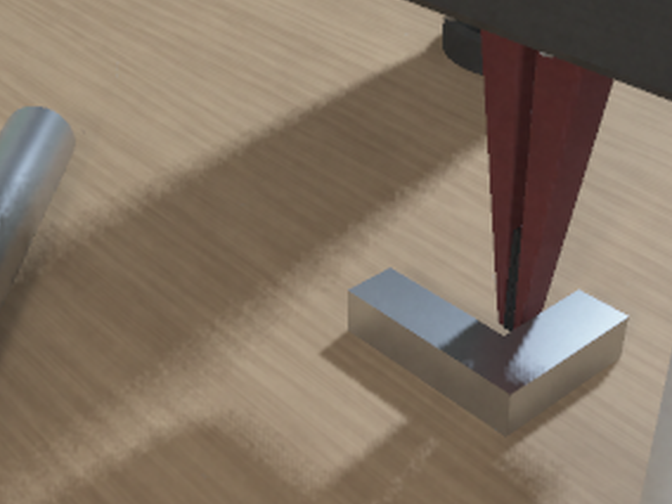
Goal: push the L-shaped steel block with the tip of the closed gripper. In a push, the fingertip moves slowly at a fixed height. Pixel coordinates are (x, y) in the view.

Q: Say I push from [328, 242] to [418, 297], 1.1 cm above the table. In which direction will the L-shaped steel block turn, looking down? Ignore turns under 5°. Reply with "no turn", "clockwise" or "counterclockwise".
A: no turn
